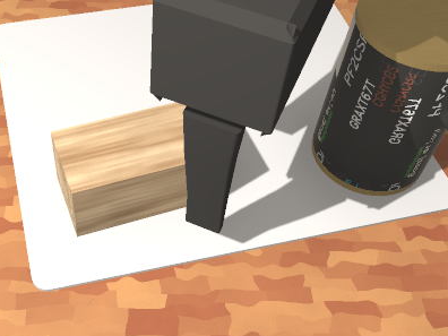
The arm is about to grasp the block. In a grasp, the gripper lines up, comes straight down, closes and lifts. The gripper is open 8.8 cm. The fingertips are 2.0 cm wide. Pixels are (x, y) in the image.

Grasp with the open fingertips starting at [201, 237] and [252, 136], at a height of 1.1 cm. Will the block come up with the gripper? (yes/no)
no
